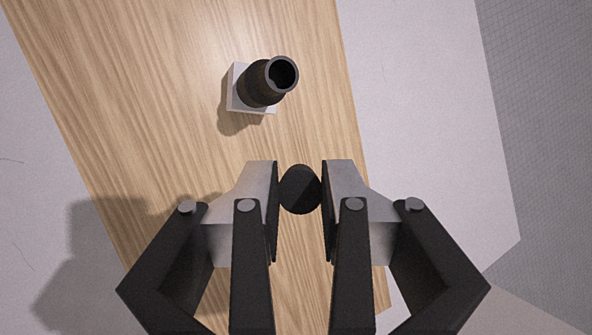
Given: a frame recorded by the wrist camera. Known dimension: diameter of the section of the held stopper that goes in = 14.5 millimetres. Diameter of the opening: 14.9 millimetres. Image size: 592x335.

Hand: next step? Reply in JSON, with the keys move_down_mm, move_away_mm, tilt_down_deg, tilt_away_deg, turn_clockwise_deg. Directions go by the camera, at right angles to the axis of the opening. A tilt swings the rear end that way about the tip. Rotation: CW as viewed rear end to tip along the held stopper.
{"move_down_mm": -47.5, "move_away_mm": 5.2, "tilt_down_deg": 1, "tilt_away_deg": 21, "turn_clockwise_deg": 0}
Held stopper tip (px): (299, 179)
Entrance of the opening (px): (282, 74)
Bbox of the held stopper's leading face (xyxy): [284, 163, 315, 194]
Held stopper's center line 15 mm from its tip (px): (299, 187)
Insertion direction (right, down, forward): [-0.35, -0.16, 0.92]
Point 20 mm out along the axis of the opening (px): (295, 67)
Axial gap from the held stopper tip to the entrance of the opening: 37.8 mm
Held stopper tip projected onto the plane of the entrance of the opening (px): (274, 165)
